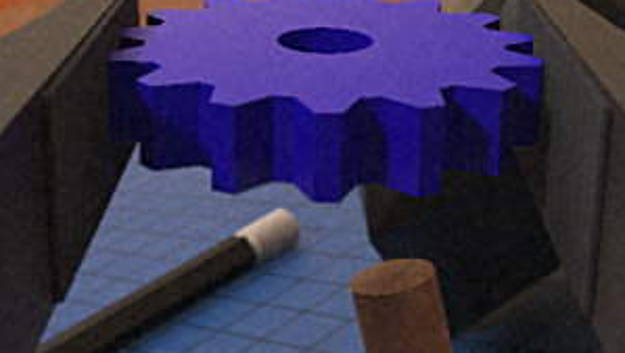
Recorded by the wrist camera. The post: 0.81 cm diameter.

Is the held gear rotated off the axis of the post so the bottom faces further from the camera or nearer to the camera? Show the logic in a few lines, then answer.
If it were straight, the held gear would be seen about 77° from end-on
It's seen about 70° from end-on
Its top leans 77 - 70 = 7° nearer to the camera, so its bottom points further from the camera
Final answer: further
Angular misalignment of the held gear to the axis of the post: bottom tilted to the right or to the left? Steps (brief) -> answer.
Bottom at (323, 115)
10 mm back along its center line: (325, 7)
If it were straight, that would be at (298, 7)
The difference has a component of 26.1 px to the right
At about 11.48 px/mm, that's 26.1 / 11.48 = 2.3 mm
Its top leans asin(2.3 / 10) = 13° that way, so its bottom points to the left
Final answer: left
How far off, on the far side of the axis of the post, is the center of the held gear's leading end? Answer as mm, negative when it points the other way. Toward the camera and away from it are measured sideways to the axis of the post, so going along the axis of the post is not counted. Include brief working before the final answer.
Bottom at (323, 115), post at (391, 276)
Gap along the axis ≈ 16.8 mm
Pushed straight on, it lands at (362, 289)
Its miss has a component of 6.7 px nearer to the camera
Scale that way ≈ 4.09 px/mm
Offset = 6.7 / 4.09 = 1.6 mm
Final answer: -1.6
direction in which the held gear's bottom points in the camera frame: [-0.01, 0.96, 0.29]
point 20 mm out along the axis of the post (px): (346, 70)
